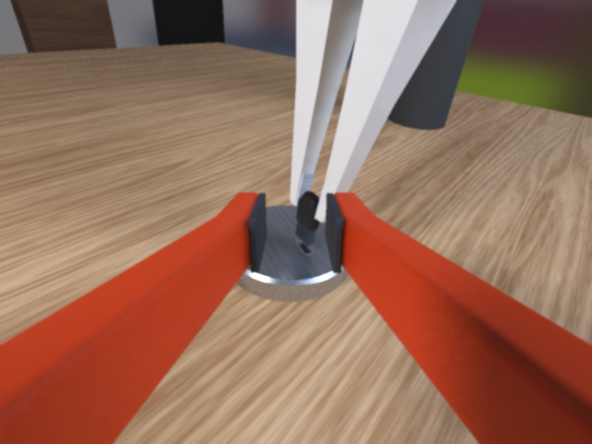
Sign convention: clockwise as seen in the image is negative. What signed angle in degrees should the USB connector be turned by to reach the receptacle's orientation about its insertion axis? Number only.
-11
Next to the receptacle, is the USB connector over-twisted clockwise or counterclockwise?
counterclockwise
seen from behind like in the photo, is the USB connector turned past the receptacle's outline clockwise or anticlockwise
anticlockwise
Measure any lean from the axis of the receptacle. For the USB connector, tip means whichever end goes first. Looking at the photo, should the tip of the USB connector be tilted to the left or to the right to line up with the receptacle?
To the right.
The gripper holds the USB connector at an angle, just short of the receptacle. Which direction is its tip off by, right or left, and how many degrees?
Left, 3 degrees
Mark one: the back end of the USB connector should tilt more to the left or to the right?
left
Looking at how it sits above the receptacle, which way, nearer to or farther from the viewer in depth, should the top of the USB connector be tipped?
Away from the viewer
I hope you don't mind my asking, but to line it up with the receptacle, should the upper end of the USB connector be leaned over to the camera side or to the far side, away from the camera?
Far side
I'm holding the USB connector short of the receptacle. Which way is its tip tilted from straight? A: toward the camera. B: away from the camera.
B
